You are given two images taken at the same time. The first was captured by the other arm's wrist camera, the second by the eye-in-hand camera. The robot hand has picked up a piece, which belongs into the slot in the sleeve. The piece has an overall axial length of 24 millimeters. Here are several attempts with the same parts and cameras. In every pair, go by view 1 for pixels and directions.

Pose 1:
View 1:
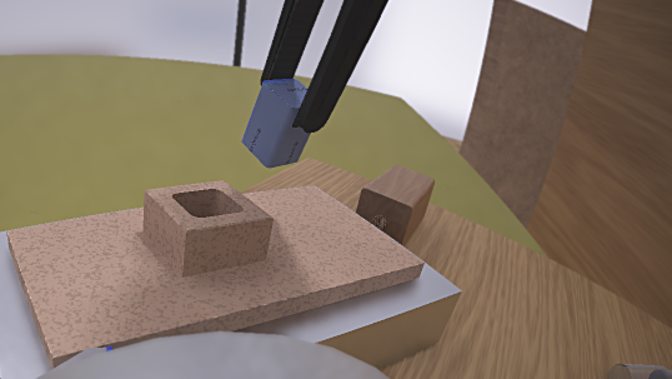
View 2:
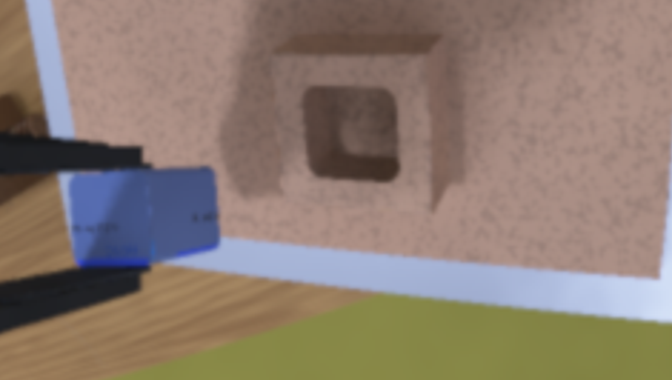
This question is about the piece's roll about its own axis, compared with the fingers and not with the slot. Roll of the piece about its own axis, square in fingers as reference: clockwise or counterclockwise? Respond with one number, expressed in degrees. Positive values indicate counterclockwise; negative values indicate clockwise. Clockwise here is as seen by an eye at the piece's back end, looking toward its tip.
5

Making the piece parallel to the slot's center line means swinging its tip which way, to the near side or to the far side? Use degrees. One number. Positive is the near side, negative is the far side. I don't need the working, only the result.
17

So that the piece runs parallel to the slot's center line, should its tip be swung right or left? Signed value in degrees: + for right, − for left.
11

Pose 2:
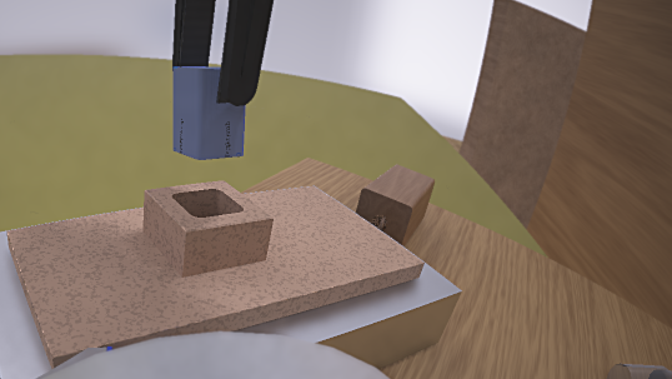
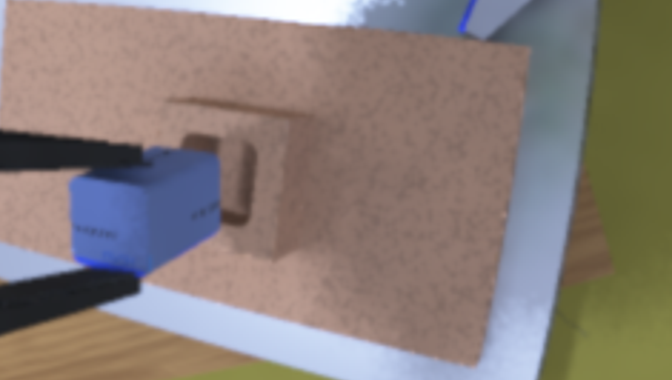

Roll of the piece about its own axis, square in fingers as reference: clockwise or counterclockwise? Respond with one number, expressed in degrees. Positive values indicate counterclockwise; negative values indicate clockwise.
-6

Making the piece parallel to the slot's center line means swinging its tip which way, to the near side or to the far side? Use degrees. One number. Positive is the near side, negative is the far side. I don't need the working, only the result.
-7

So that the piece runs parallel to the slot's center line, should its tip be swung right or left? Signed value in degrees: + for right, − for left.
-4
